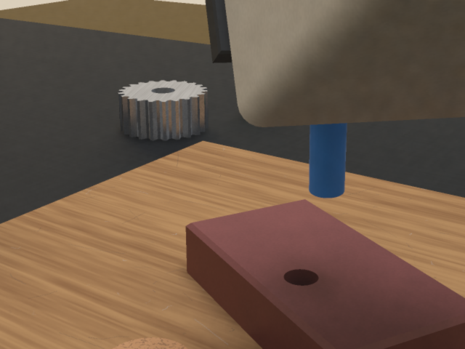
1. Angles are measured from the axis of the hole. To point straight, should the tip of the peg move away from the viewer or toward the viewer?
toward
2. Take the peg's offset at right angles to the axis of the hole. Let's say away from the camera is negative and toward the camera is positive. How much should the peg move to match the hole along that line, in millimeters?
-2.1 mm
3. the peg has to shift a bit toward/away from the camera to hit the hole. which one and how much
away, 2.1 mm
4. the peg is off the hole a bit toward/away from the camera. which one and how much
toward, 2.1 mm
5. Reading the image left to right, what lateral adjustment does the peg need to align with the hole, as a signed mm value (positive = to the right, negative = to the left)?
-6.8 mm
